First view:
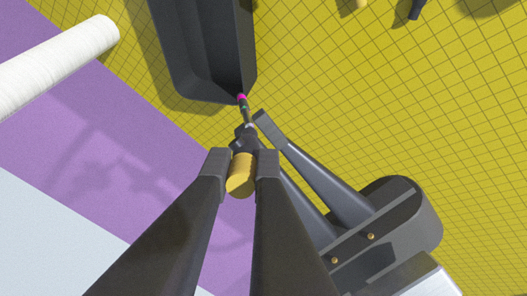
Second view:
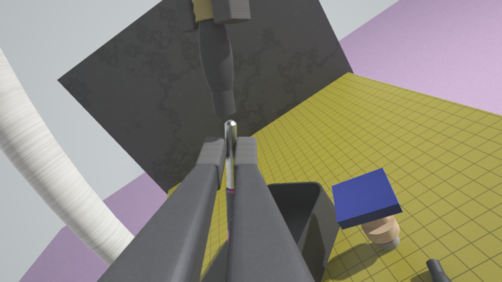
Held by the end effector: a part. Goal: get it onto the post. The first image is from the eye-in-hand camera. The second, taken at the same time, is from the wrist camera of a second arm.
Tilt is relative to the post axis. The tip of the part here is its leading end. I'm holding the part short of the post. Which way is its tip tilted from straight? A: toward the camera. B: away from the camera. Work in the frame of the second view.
A
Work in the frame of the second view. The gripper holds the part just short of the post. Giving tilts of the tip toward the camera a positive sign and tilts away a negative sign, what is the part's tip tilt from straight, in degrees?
+5.9°
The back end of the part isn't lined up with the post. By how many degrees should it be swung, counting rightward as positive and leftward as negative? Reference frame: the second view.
+6.6°
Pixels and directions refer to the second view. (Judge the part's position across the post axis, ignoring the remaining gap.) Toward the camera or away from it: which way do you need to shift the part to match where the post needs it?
Away
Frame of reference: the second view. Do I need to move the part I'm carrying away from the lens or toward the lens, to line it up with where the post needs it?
I need to move it away from the lens.
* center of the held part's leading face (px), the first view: (249, 134)
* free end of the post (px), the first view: (250, 128)
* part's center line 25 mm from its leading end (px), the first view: (246, 151)
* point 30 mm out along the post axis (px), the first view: (255, 146)
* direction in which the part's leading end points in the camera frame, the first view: [0.02, -0.40, 0.92]
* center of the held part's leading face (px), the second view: (225, 114)
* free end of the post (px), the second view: (230, 120)
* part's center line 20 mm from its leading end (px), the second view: (218, 71)
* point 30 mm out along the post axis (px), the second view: (228, 56)
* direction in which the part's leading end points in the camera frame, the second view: [0.12, 0.95, 0.30]
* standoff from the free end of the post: 0.0040 m
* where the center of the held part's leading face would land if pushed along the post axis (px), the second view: (225, 122)
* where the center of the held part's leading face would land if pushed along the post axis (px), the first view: (249, 132)
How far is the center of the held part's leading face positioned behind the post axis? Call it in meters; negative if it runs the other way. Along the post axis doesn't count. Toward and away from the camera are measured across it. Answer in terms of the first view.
+0.0026
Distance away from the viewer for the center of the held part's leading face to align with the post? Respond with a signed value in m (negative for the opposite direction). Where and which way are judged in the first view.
-0.0026
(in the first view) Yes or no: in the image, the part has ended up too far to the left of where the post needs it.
Yes
